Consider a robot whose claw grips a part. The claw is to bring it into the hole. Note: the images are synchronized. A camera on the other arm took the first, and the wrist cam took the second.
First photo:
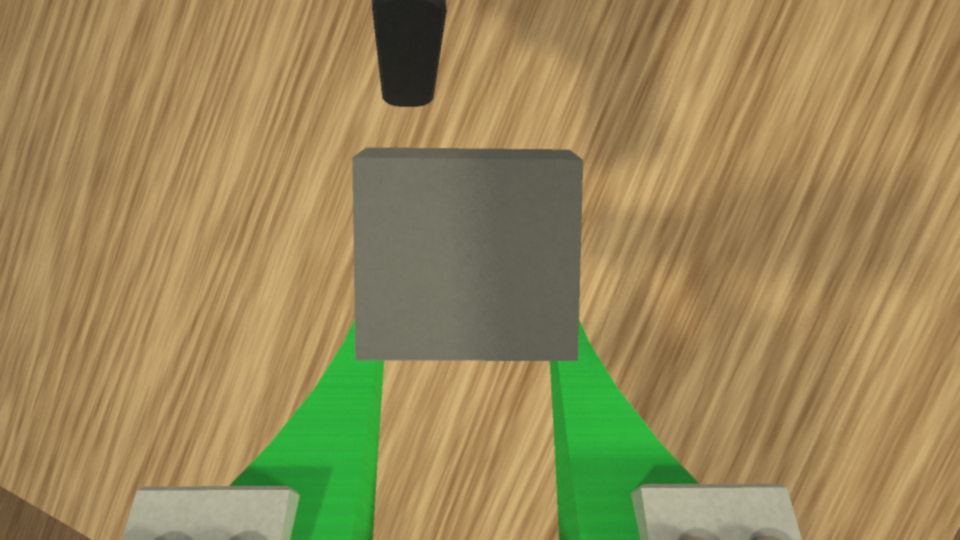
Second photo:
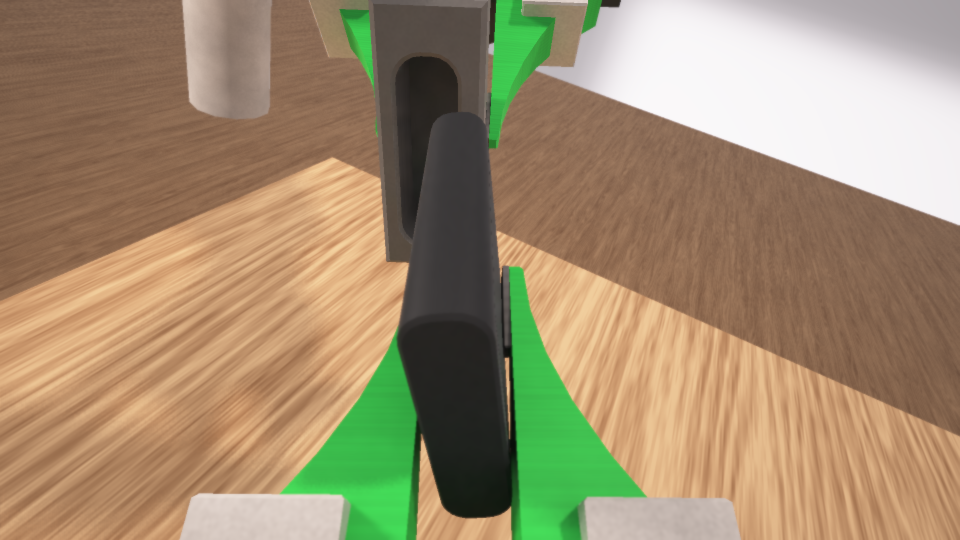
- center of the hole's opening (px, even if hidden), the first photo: [471, 174]
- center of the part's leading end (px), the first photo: [408, 65]
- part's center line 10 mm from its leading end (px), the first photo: [406, 7]
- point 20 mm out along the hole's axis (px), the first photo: [472, 50]
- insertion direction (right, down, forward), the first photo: [-0.01, 1.00, 0.09]
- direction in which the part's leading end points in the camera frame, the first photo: [0.05, 1.00, -0.04]
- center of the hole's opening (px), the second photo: [427, 160]
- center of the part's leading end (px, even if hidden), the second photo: [468, 209]
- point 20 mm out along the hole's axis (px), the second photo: [414, 193]
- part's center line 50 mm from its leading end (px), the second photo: [464, 418]
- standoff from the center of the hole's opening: 18.5 mm
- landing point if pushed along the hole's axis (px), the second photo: [473, 176]
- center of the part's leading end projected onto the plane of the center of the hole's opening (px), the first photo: [409, 175]
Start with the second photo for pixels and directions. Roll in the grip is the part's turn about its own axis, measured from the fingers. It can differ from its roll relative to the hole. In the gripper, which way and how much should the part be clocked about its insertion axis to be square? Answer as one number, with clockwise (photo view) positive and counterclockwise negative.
7°
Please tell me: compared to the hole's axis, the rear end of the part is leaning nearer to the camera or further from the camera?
further
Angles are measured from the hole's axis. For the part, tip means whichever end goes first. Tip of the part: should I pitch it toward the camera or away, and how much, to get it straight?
Away, 7°
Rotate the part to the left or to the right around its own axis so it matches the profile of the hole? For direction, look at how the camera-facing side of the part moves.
right
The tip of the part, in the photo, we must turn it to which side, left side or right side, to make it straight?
right
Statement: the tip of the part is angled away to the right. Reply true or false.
false
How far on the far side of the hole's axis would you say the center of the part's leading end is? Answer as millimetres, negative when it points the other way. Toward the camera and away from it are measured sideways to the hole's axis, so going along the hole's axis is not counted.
0.8
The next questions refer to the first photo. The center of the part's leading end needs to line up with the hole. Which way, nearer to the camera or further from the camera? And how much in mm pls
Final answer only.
nearer, 4.1 mm
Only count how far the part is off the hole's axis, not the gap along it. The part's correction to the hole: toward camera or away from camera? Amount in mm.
Toward camera, 4.1 mm.
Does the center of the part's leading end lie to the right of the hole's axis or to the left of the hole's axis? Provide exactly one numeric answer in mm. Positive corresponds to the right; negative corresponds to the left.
-10.5
